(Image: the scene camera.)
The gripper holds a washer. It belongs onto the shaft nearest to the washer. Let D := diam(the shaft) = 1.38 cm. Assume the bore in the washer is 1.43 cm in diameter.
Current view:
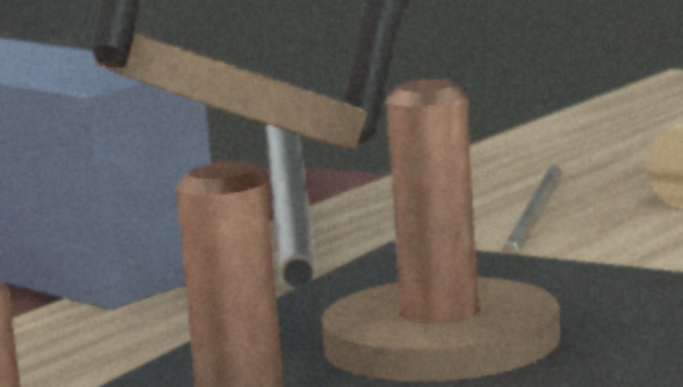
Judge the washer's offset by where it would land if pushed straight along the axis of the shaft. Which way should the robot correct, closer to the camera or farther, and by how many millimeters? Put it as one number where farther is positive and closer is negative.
-2 mm
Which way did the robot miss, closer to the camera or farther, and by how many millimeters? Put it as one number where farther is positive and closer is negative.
+2 mm
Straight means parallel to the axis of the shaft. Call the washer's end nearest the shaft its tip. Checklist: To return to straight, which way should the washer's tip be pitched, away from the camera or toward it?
The tip should be pitched 11° away from the camera.
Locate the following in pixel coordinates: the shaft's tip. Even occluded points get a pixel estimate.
(219, 170)
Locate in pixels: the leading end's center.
(224, 106)
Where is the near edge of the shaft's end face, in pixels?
(220, 178)
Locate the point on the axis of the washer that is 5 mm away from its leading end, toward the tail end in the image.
(234, 75)
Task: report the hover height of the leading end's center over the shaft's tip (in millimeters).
9
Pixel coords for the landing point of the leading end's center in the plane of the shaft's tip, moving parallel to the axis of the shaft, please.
(229, 166)
